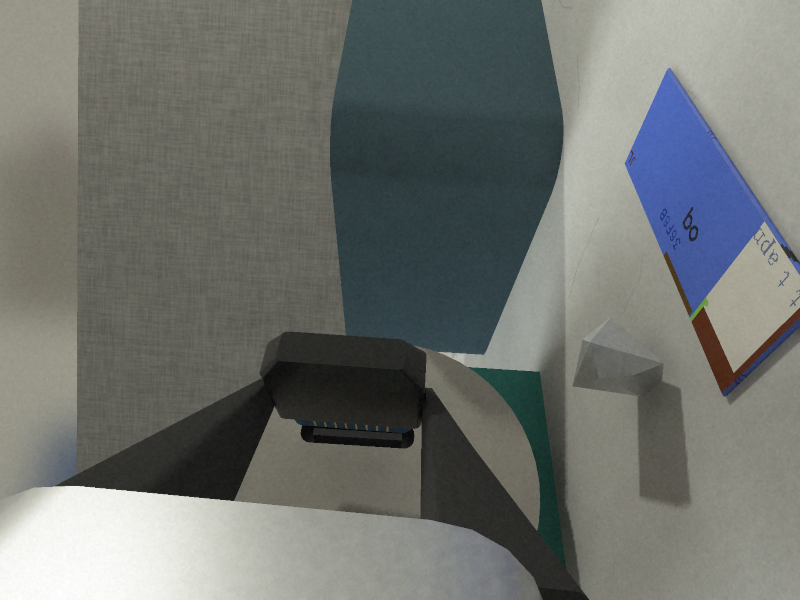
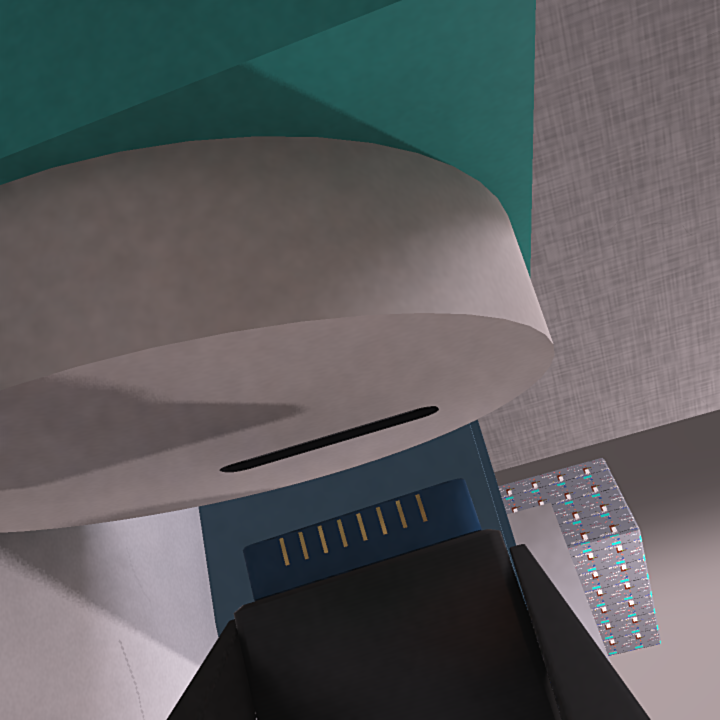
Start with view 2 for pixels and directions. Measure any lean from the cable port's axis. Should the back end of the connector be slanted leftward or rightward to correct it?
It should be slanted leftward.
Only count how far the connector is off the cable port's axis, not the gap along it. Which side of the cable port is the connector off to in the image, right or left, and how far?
Right, 0.9 mm
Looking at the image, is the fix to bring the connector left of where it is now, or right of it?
The fix is to bring it left.
